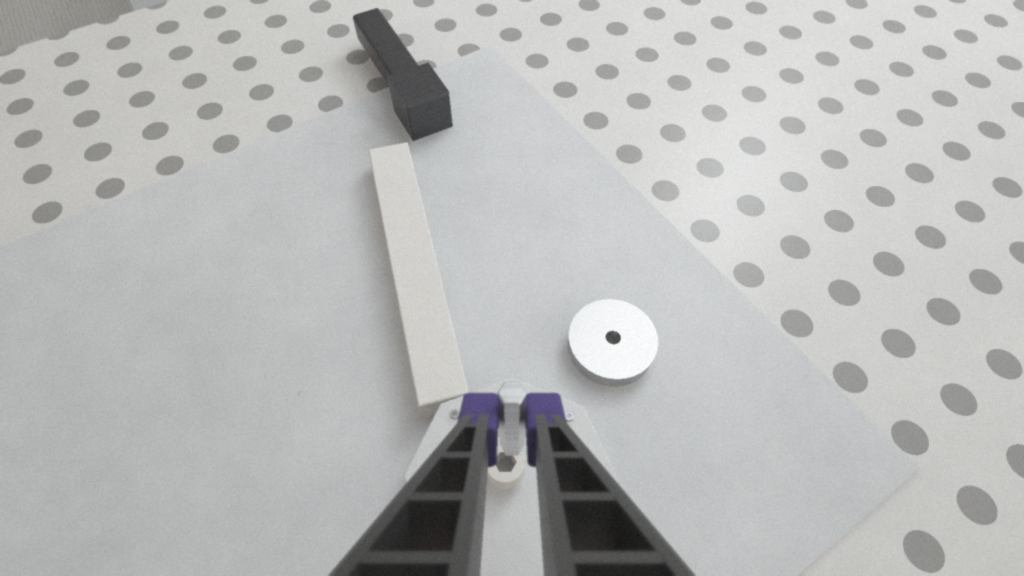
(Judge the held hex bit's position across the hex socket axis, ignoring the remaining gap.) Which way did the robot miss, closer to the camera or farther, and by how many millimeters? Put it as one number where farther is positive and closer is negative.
-3.1 mm
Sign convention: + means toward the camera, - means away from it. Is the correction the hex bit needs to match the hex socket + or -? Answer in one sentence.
The correction is -.
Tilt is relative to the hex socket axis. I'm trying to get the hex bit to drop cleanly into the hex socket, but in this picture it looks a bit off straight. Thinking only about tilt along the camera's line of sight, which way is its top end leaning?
Away from the camera
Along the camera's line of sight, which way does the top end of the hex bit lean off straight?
Away from the camera
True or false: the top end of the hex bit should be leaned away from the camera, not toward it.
False
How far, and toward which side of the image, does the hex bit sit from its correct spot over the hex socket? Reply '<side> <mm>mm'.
right 2.5mm
